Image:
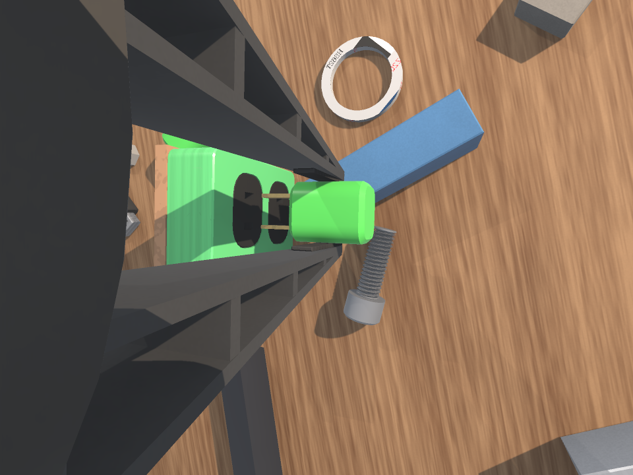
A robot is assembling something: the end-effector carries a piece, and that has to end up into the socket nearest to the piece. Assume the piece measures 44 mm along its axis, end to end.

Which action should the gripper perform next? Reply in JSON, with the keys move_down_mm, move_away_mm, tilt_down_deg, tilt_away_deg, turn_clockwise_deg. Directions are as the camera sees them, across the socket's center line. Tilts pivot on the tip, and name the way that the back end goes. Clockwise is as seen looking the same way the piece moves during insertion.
{"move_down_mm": 0.0, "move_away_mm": 0.1, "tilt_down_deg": 0, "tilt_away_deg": 0, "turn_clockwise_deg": 0}

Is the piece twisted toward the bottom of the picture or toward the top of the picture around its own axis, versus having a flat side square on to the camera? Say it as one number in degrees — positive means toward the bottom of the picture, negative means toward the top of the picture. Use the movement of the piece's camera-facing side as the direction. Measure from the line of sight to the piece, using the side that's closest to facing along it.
-1
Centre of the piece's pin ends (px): [264, 211]
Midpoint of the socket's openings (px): [249, 211]
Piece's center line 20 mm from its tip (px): [309, 212]
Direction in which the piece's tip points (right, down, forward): [-0.94, -0.04, 0.33]
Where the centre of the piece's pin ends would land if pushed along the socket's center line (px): [248, 211]
